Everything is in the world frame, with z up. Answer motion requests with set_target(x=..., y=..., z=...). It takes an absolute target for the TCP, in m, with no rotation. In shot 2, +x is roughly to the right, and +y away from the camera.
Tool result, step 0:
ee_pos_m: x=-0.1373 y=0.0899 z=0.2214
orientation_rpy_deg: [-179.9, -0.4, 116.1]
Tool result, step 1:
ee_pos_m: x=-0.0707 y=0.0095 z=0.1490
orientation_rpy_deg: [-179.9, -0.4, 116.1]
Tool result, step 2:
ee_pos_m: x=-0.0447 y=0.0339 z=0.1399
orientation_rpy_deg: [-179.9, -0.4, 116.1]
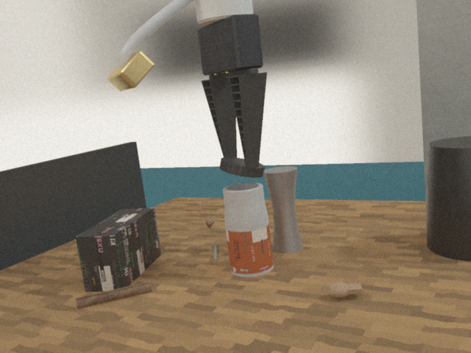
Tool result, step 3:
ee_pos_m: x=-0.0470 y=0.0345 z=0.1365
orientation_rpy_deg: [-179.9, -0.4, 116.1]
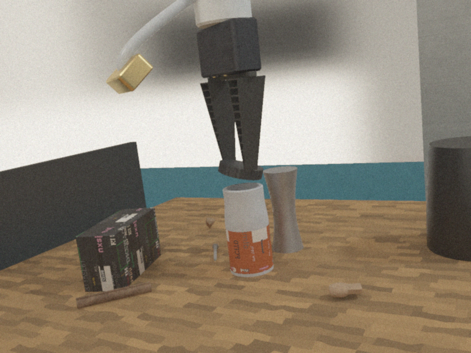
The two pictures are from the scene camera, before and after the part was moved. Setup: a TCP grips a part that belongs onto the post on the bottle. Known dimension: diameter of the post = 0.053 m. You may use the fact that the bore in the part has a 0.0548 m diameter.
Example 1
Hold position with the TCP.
set_target(x=-0.0470, y=0.0345, z=0.1365)
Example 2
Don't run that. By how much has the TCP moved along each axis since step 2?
x=-0.0023 y=0.0006 z=-0.0034
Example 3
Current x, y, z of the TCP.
x=-0.0470 y=0.0345 z=0.1365
